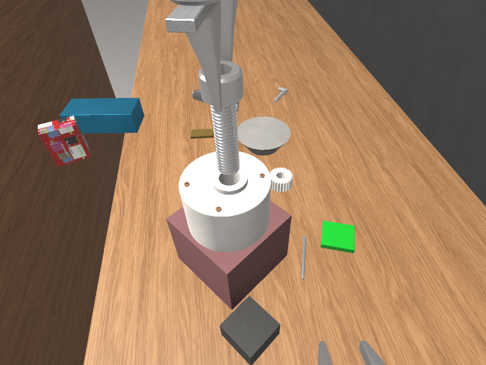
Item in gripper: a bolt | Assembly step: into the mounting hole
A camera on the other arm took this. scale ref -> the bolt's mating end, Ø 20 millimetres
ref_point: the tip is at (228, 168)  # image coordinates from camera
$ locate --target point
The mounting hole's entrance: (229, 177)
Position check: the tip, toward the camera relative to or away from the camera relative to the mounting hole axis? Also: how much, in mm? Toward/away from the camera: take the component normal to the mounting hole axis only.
Away, 0.1 mm
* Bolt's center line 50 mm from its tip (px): (224, 121)
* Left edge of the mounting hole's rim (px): (218, 178)
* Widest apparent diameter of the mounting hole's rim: 22 px
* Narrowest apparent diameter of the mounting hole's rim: 15 px
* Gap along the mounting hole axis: 12.1 mm
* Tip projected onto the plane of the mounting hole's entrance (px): (229, 177)
